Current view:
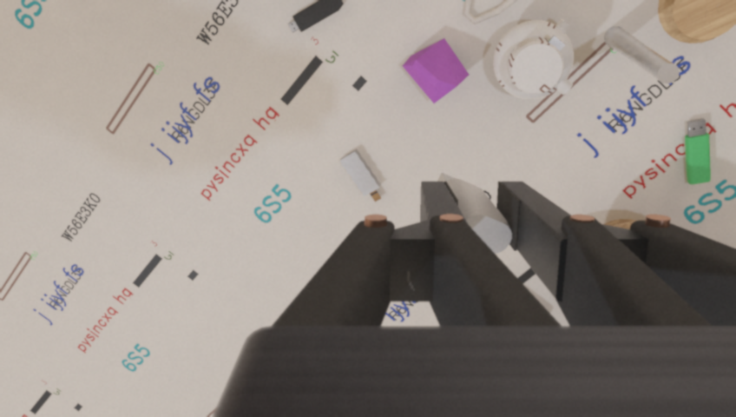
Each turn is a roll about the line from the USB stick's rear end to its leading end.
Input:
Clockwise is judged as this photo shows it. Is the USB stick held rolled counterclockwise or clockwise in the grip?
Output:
Clockwise
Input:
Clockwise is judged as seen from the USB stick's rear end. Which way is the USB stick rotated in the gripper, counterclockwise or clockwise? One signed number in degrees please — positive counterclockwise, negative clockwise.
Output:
-24
